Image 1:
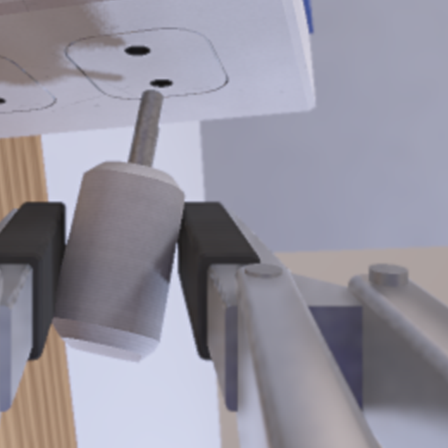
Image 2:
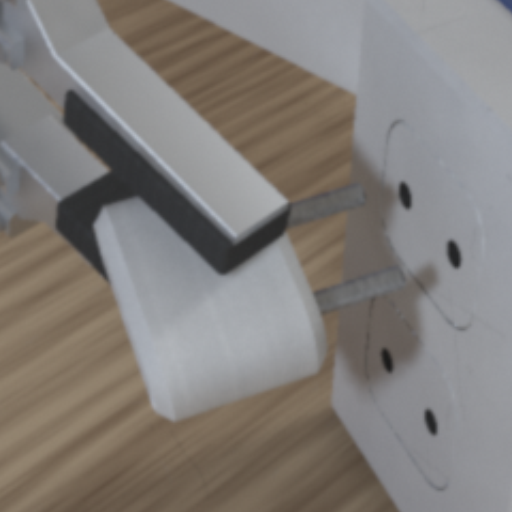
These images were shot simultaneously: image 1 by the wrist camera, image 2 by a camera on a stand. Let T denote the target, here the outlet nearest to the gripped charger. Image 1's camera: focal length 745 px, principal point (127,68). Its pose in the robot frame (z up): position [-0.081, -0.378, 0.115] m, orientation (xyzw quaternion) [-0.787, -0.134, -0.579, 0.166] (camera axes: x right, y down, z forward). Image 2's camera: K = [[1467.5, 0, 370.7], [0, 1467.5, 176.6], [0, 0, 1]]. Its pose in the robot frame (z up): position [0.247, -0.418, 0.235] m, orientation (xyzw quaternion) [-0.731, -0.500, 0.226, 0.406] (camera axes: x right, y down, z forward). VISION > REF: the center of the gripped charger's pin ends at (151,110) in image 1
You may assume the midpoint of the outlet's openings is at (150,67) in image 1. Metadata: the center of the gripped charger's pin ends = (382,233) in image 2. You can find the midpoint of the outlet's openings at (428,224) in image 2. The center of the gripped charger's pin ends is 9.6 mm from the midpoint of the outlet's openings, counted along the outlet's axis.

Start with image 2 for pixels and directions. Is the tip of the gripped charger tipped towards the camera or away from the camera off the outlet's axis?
Towards

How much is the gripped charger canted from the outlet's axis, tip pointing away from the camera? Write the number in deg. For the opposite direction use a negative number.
-10

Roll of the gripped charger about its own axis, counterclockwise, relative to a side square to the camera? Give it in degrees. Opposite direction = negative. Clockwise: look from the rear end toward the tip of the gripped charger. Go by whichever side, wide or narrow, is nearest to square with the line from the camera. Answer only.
31

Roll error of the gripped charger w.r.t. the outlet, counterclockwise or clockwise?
Clockwise
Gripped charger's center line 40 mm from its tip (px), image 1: (111,306)
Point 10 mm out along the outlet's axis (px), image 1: (150,112)
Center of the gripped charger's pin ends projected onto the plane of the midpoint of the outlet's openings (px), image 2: (428,222)
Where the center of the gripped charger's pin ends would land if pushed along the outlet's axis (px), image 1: (151,67)
